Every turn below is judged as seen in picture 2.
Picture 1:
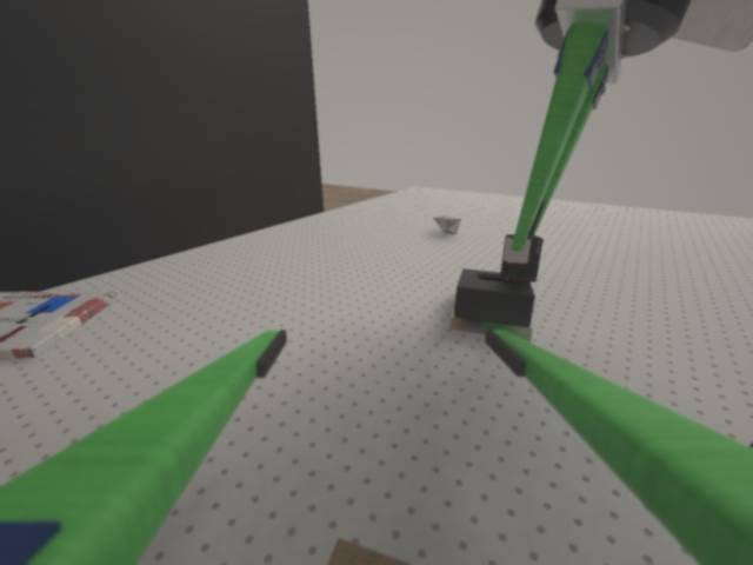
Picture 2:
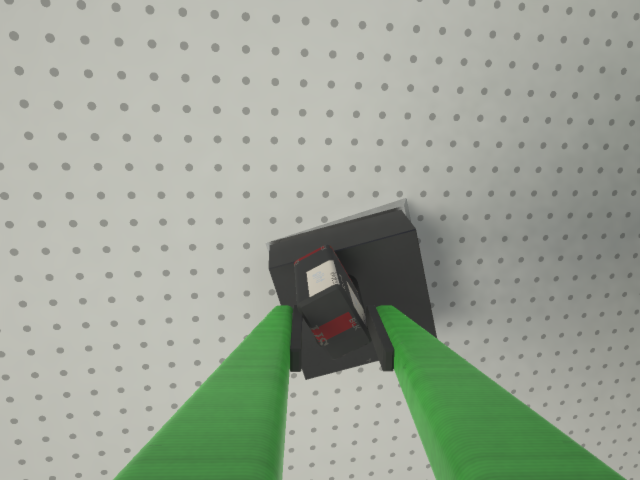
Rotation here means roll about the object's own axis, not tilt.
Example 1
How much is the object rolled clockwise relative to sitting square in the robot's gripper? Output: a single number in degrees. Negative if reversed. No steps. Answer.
-29
